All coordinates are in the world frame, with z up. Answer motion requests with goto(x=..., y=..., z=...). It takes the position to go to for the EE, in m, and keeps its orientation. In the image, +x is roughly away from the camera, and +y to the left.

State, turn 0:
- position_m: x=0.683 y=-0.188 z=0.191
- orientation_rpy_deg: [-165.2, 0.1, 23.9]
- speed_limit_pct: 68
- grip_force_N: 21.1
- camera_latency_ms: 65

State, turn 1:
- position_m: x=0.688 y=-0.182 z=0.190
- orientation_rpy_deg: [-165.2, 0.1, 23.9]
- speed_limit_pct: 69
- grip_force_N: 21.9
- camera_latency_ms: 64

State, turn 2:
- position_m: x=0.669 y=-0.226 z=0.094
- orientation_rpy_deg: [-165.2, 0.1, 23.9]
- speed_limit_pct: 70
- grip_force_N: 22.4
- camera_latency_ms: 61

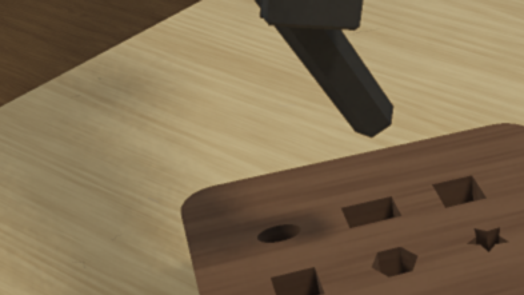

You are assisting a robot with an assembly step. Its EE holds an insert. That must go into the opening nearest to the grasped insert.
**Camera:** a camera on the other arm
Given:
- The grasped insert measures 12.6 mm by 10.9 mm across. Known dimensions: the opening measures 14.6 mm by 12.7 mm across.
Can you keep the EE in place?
goto(x=0.669, y=-0.226, z=0.094)

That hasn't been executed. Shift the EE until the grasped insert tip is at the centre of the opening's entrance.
goto(x=0.664, y=-0.228, z=0.049)
